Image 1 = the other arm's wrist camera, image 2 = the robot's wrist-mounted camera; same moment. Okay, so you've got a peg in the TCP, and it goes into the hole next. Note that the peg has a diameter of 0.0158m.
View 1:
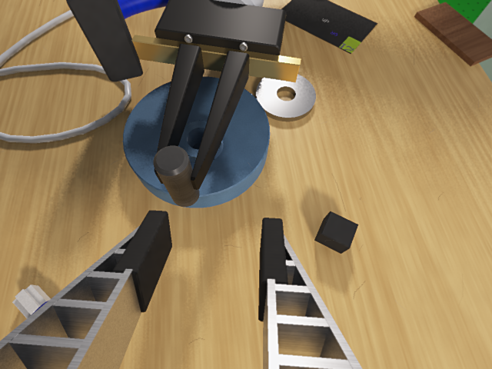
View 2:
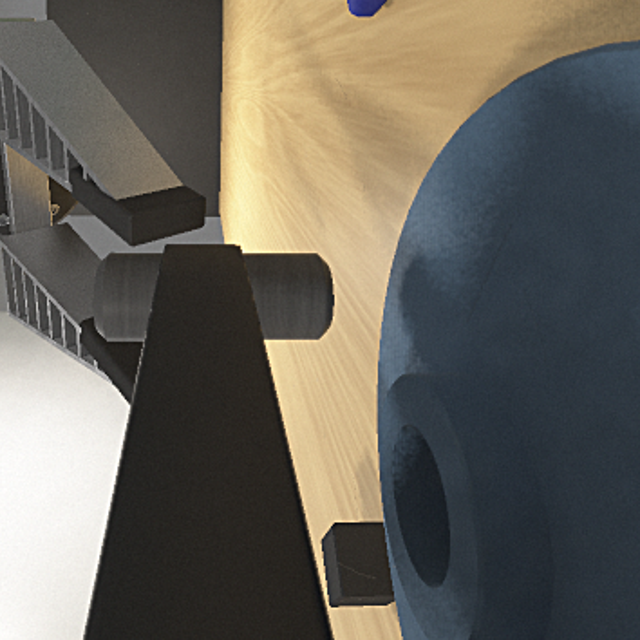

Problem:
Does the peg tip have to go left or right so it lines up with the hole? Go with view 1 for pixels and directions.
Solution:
Right

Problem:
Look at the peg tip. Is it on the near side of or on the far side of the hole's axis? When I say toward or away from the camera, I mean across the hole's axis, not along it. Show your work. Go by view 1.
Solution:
View 1: tip at (186,195), hole at (200,138)
View 2: tip at (326,295), hole at (417,501)
Let g be the gap along the axis, d the offset away from view 1's camera, and s the offset to the right in view 1
s ≈ -18.0 mm
In view 1 it looks -30.1 mm out along the axis: 0.58 g + 0.81 d + 0.07 s = -30.1
In view 2 it looks 10.5 mm out along the axis: 0.94 g - 0.3 d + 0.17 s = 10.5
Solving: g = 2.5 mm, d = -37.4 mm
So: Near side
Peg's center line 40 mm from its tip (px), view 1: (170,160)
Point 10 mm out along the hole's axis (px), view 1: (198,128)
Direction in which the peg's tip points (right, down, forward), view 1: [-0.02, 0.43, 0.90]
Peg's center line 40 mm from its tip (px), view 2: (108,296)
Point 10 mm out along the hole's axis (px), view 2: (335,503)
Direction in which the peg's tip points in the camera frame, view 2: [1.00, 0.01, 0.06]
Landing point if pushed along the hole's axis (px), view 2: (339,295)
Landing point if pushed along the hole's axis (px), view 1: (187,196)
